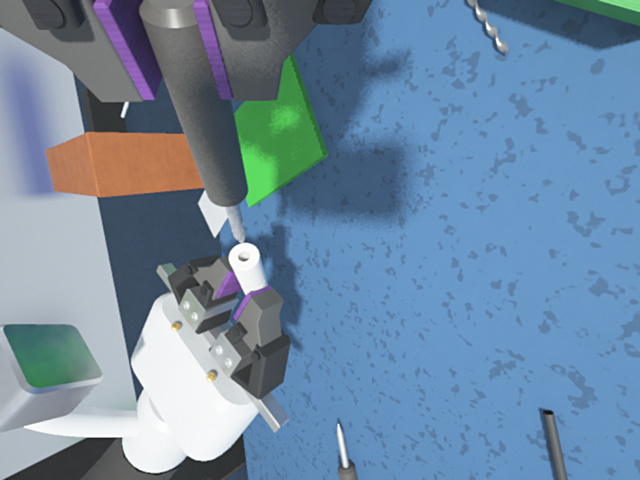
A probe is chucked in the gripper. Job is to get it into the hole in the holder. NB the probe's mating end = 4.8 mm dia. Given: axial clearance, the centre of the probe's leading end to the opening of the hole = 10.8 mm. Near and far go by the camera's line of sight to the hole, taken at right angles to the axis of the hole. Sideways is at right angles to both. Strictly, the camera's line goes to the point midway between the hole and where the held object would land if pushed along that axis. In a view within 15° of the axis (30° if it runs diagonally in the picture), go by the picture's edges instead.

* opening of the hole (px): [244, 255]
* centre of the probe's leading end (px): [242, 243]
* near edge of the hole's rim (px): [246, 261]
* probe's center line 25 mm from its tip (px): [232, 207]
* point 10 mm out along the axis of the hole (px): [239, 244]
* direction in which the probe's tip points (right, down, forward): [-0.06, 0.50, 0.87]
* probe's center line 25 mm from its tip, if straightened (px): [229, 207]
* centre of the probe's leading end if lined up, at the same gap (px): [239, 244]
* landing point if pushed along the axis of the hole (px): [246, 255]

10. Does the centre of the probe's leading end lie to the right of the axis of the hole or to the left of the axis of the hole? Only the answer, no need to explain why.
right

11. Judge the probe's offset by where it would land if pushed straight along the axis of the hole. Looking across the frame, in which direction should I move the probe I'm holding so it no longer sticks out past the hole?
To the left.
